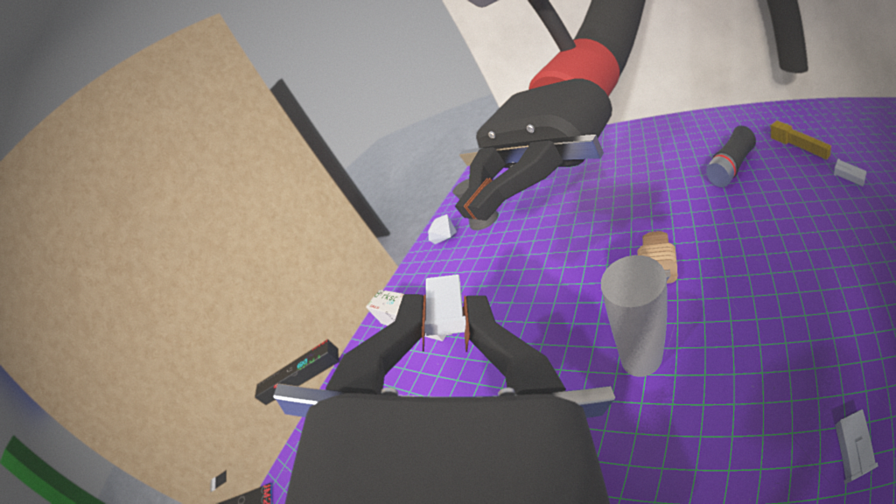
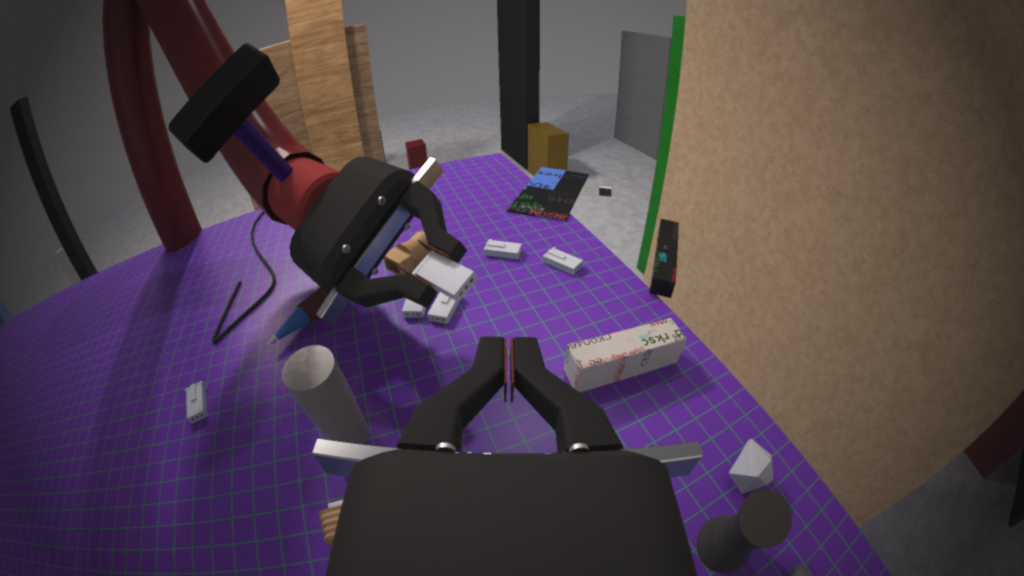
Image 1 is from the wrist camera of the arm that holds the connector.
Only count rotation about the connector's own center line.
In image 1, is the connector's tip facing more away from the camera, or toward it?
away

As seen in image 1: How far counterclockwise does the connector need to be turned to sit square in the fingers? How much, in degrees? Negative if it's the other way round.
-10
